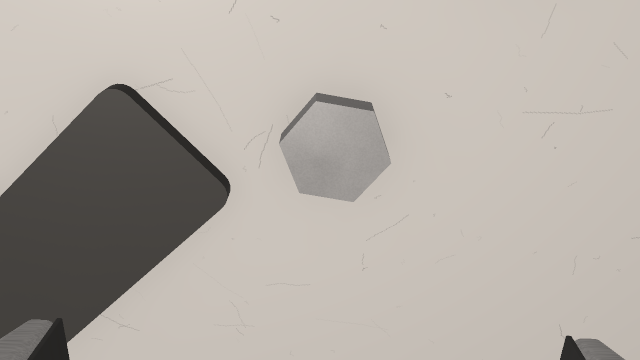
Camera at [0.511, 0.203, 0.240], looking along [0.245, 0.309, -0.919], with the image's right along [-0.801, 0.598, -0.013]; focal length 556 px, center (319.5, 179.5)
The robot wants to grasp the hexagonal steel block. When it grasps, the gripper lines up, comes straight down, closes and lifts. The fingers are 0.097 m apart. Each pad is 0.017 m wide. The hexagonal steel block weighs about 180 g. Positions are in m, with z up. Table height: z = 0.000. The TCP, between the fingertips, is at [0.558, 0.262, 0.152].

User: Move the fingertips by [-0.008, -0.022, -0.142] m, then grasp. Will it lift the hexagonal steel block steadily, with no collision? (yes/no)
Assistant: no

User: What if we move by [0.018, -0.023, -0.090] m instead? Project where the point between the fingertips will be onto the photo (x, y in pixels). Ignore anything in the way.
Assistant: [237, 161]

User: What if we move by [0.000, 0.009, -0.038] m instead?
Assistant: [336, 282]

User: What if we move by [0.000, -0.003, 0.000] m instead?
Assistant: [302, 349]

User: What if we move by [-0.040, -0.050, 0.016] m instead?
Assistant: [325, 51]

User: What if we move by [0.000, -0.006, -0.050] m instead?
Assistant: [303, 221]

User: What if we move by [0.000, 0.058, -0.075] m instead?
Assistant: [417, 319]
